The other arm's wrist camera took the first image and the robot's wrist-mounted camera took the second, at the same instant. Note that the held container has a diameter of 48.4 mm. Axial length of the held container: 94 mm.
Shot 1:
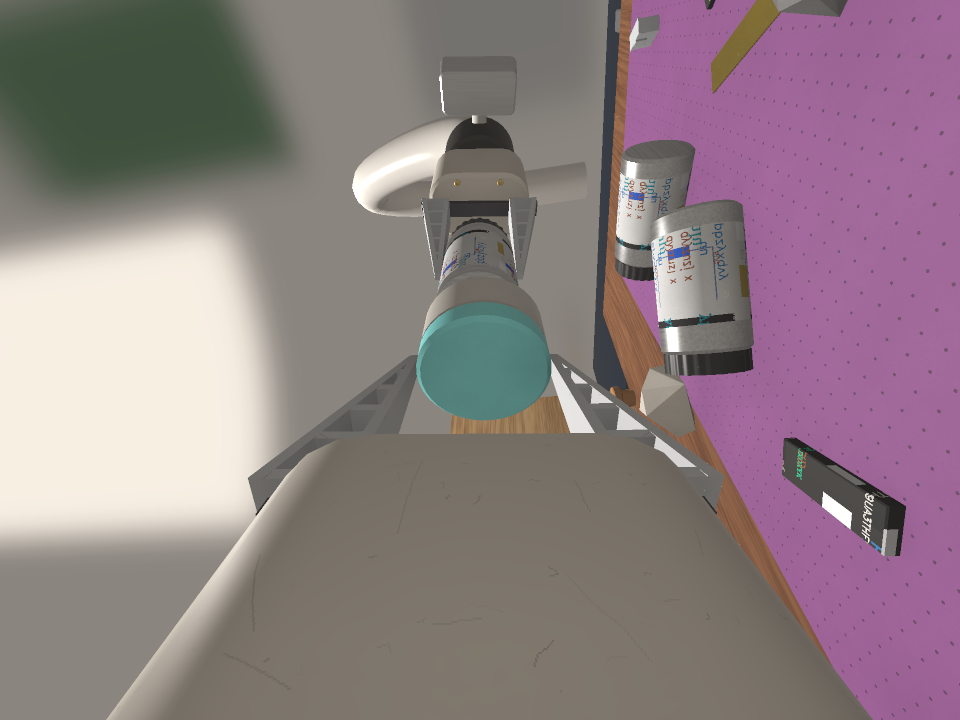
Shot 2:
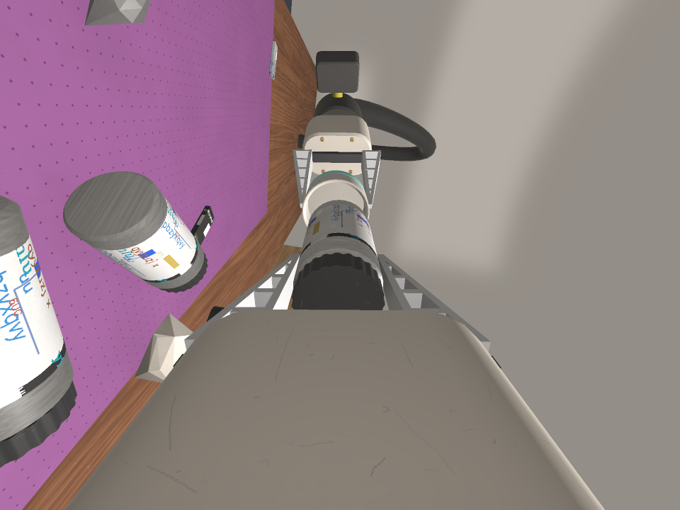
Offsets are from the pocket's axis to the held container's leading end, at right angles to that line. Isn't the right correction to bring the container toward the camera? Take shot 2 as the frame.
Yes

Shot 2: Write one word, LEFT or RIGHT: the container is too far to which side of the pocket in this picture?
RIGHT

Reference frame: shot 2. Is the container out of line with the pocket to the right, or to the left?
right
